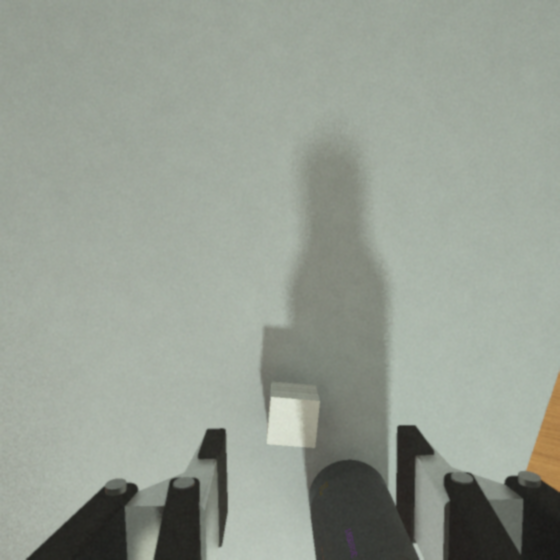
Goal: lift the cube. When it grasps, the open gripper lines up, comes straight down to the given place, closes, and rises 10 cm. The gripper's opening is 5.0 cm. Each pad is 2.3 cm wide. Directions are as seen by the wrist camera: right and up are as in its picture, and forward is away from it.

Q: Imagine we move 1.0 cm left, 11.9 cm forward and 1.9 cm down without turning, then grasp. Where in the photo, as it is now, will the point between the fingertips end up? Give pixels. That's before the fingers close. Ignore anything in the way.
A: [279, 415]

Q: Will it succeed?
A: Yes
